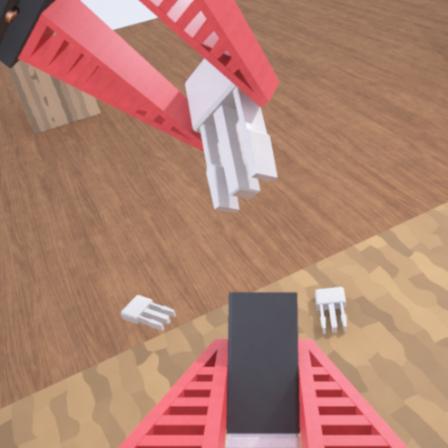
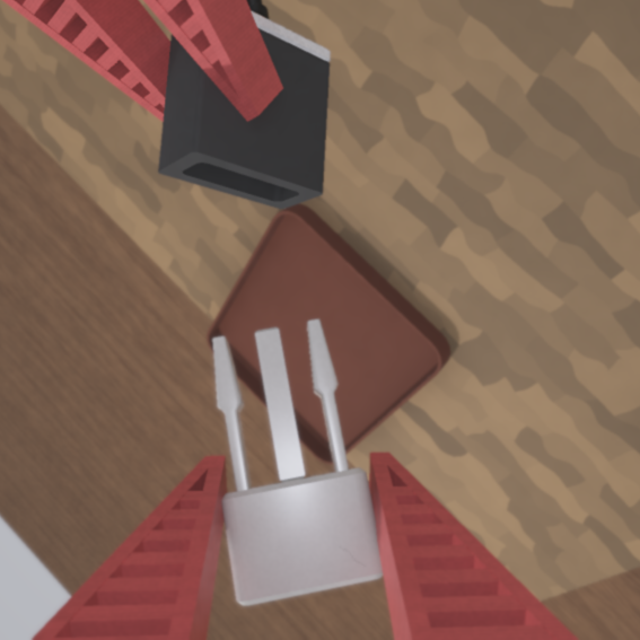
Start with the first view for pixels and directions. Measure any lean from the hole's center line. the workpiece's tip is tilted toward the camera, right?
yes

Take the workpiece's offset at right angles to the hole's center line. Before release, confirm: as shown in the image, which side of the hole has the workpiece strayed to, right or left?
Left

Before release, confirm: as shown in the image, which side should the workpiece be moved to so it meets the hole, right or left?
Right

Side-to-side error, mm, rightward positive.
-5.0 mm

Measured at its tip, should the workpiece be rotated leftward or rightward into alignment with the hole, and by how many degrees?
Leftward, 11°

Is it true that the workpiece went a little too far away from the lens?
Yes
